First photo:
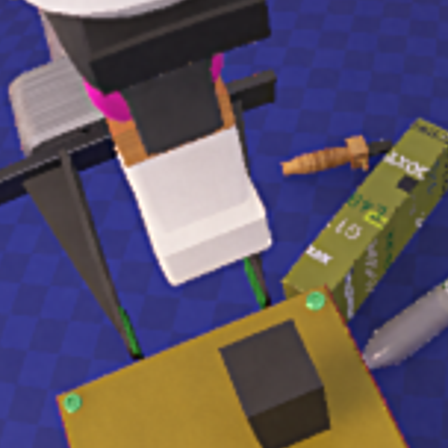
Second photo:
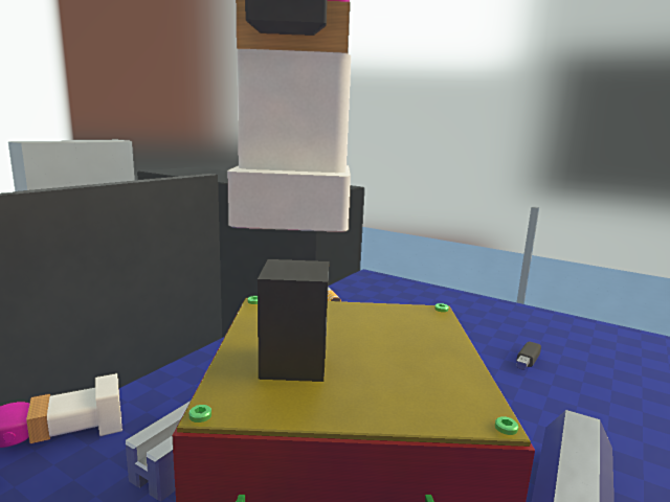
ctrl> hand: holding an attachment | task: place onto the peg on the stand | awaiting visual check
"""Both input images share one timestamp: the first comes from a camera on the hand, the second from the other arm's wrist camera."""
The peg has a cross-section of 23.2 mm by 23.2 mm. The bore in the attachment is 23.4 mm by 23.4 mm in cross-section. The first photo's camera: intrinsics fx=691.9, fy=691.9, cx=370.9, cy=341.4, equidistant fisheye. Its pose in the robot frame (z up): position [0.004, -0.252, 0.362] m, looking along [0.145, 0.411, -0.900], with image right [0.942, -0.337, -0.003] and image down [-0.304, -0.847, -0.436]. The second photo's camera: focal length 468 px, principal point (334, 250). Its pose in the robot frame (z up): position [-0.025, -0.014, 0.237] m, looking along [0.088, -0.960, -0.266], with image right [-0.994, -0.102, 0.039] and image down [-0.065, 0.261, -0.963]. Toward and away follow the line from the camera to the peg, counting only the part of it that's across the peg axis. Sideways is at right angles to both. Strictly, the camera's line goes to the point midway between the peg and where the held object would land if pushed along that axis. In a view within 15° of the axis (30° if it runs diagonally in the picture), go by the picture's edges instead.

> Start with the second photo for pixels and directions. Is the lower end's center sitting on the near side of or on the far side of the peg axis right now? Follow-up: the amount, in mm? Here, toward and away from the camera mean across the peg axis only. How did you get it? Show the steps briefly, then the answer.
The second photo: lower end at (293, 218), peg at (295, 269)
The first photo: lower end at (206, 226), peg at (269, 366)
Let g be the gap along the axis, d the offset away from the second photo's camera, and s the offset to the right in the second photo
s ≈ -1.0 mm
In the second photo it looks 13.8 mm out along the axis: 0.95 g + 0.31 d = 13.8
In the first photo it looks 41.7 mm out along the axis: 0.43 g - 0.89 d - 0.15 s = 41.7
Solving: g = 25.7 mm, d = -34.3 mm
=> near side, 34.3 mm
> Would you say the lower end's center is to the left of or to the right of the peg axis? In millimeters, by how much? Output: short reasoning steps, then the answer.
Lower end at (293, 218), peg at (295, 269)
Gap along the axis ≈ 25.6 mm
Pushed straight on, it lands at (291, 306)
Its miss has a component of 3.2 px left
Scale that way ≈ 3.15 px/mm
Offset = 3.2 / 3.15 = 1.0 mm
=> left, 1.0 mm
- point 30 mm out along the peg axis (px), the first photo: (253, 316)
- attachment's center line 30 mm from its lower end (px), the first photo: (181, 153)
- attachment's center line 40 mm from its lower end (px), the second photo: (295, 58)
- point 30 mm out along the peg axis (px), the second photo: (297, 184)
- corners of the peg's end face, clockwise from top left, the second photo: (267, 259), (329, 261), (327, 281), (257, 278)
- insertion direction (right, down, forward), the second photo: [-0.04, 0.96, 0.27]
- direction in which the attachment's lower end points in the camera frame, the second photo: [-0.04, 0.96, 0.27]
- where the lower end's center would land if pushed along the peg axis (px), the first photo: (223, 274)
